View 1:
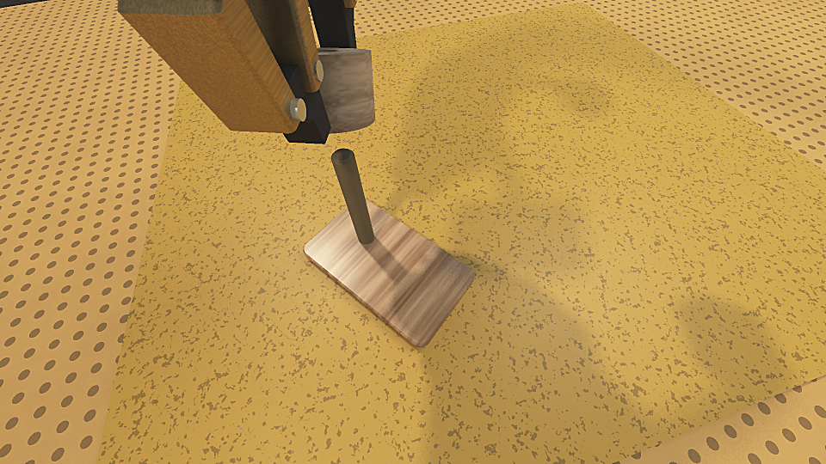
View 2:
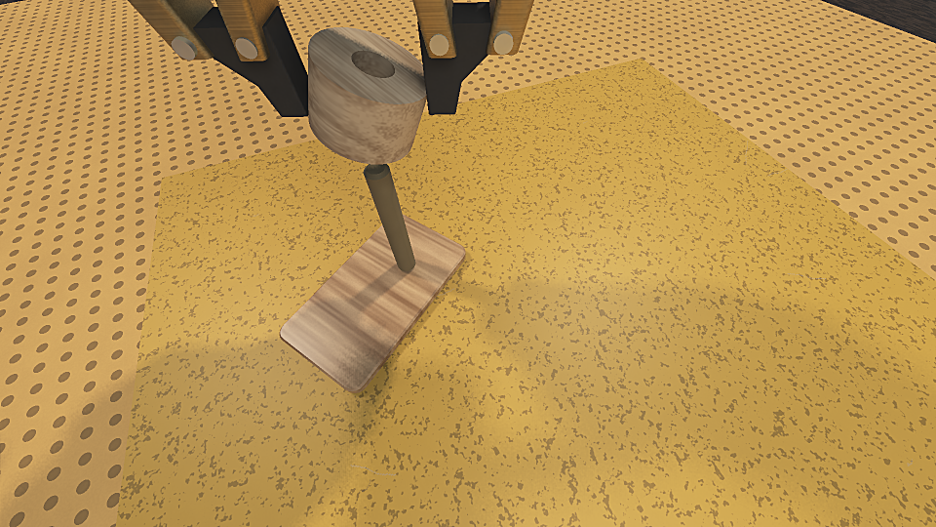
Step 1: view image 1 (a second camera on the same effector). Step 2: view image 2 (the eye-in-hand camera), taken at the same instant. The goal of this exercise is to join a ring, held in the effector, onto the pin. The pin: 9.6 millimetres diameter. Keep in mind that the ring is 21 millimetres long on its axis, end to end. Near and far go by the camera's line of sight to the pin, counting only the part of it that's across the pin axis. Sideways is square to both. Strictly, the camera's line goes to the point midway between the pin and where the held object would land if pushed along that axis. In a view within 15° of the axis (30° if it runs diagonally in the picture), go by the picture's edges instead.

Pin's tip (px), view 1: (342, 154)
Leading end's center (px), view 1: (330, 120)
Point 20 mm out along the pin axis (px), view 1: (329, 110)
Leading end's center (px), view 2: (363, 128)
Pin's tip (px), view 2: (375, 167)
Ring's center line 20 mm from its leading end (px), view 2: (373, 68)
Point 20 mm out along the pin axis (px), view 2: (359, 117)
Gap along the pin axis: 15.7 mm
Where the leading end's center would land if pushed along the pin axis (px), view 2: (376, 166)
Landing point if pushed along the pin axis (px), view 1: (340, 154)

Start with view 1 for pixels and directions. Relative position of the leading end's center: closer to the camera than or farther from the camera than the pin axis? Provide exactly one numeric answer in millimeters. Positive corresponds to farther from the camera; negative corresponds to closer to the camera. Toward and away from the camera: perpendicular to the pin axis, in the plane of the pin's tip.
0.3

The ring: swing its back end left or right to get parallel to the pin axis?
Left

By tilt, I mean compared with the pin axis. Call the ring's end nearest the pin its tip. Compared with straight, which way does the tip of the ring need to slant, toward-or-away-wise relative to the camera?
Away from the camera

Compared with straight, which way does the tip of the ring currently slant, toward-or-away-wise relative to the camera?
Toward the camera
